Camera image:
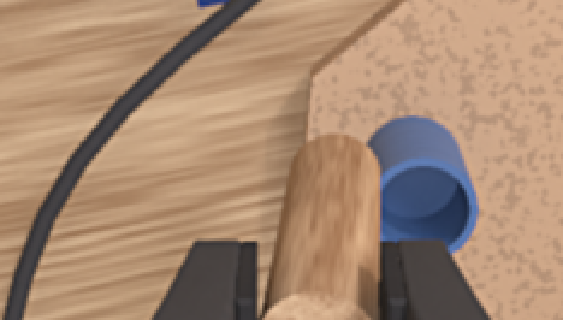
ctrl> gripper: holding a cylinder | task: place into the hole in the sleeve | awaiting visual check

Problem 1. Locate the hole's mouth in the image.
x=422, y=210
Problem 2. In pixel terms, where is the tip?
x=334, y=177
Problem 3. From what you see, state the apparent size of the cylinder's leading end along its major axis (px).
91 px
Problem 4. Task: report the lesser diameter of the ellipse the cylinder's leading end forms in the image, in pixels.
86 px
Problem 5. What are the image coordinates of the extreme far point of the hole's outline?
x=429, y=254
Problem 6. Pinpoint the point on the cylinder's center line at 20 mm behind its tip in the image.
x=329, y=225
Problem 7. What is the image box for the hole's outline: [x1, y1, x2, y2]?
[375, 166, 469, 255]
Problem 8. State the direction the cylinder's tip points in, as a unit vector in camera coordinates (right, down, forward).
[0.06, -0.29, 0.96]
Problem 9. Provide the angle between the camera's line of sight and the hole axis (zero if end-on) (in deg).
20.5°
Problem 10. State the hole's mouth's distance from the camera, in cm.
22.6 cm
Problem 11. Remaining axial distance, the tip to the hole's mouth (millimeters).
12.8 mm
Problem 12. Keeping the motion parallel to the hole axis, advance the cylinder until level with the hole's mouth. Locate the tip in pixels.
x=332, y=150
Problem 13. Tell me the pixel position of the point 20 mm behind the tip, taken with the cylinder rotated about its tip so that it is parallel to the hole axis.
x=338, y=224
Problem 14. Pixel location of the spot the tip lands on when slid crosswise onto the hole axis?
x=429, y=240
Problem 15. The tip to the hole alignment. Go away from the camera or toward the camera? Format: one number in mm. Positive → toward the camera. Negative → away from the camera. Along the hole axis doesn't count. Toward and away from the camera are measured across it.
-12.2
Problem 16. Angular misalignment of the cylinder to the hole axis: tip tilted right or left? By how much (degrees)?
right, 3.2°
